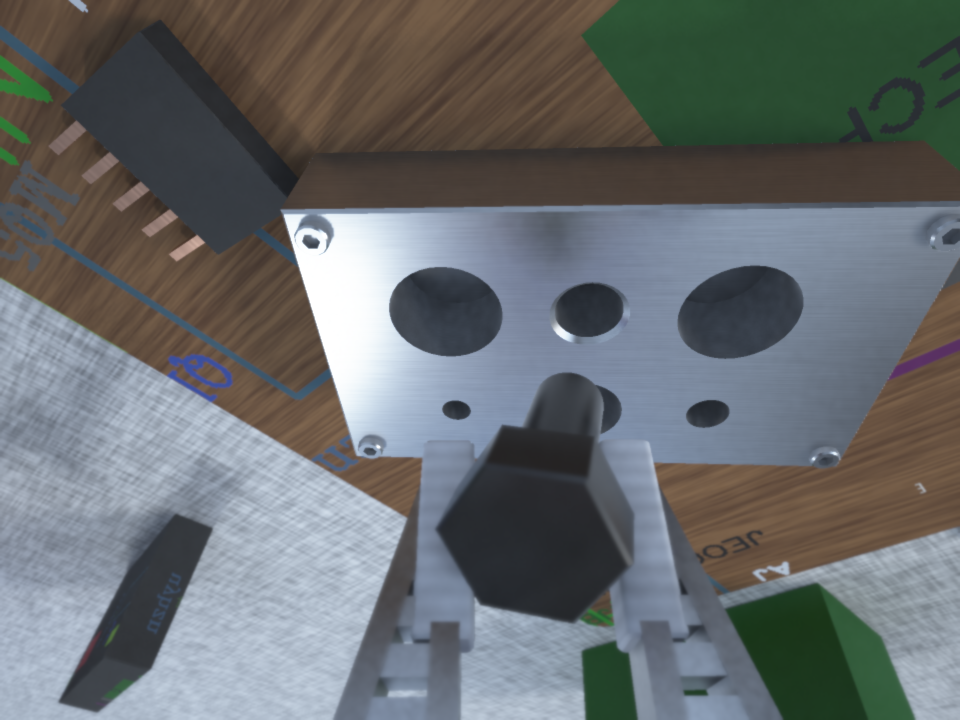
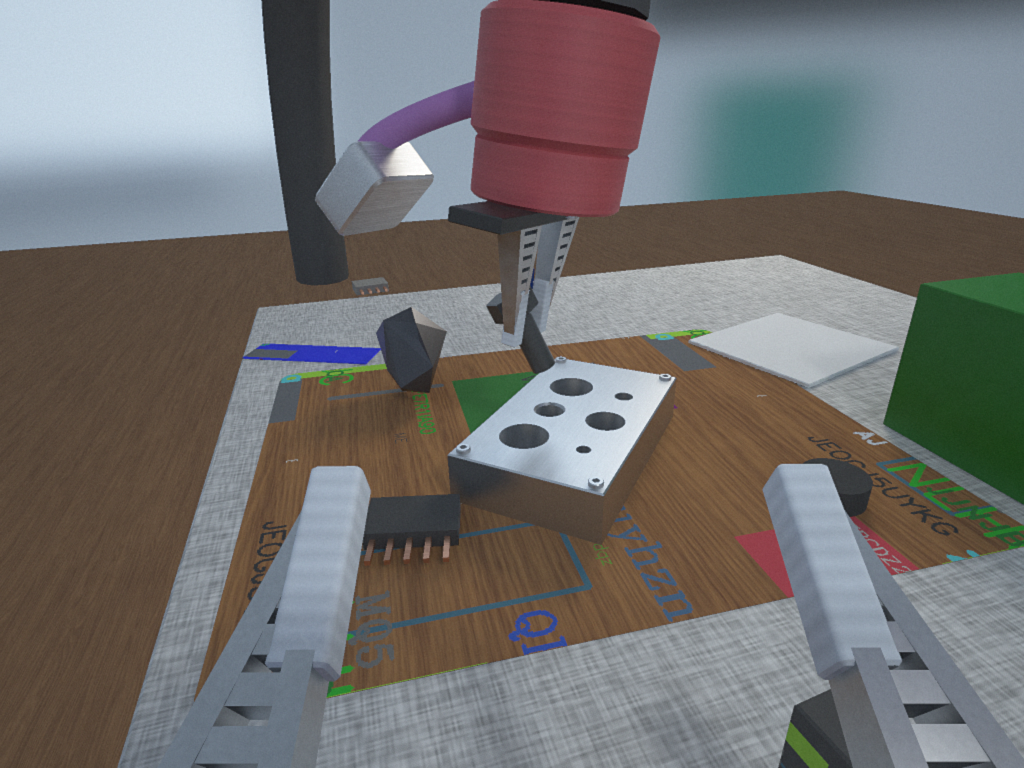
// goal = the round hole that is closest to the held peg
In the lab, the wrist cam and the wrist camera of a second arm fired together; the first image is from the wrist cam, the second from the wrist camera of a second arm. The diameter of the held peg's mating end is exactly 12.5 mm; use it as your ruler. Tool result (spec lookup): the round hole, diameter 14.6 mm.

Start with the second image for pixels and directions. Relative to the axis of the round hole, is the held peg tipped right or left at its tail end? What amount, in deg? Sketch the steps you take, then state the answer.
Leading end at [544, 366]
20 mm back along its center line: [526, 332]
If it were straight, that would be at [544, 329]
The difference has a component of 17.3 px left
At about 2.04 px/mm, that's 17.3 / 2.04 = 8.5 mm
Its tail end leans asin(8.5 / 20) = 25° that way, so its leading end points right
Answer: Left, 25°
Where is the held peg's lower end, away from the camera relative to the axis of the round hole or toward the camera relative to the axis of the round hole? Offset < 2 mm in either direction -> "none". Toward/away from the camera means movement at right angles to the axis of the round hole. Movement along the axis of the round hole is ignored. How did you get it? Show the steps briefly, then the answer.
The second image: leading end at [544, 366], round hole at [549, 409]
The first image: leading end at [568, 404], round hole at [589, 314]
Let g be the gap along the axis, d the offset away from the second image's camera, and s the offset to the right in the second image
s ≈ -2.8 mm
In the second image it looks 21.3 mm out along the axis: 0.89 g + 0.46 d = 21.3
In the first image it looks -5.4 mm across the axis (right is positive): 0.97 d + 0.25 s = -5.4
Solving: g = 26.4 mm, d = -4.8 mm
Answer: Toward
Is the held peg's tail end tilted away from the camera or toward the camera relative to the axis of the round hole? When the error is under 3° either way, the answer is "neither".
neither
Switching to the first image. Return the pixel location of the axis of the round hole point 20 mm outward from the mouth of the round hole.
[596, 381]
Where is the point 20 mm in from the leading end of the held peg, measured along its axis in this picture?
[553, 458]
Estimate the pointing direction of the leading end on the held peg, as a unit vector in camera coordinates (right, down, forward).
[0.24, -0.33, 0.91]
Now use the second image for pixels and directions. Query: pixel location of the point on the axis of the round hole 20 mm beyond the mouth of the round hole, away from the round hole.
[549, 374]
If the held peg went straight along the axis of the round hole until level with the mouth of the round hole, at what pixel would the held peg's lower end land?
[544, 413]
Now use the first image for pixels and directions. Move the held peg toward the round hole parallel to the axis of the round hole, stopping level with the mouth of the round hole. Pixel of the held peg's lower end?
[562, 312]
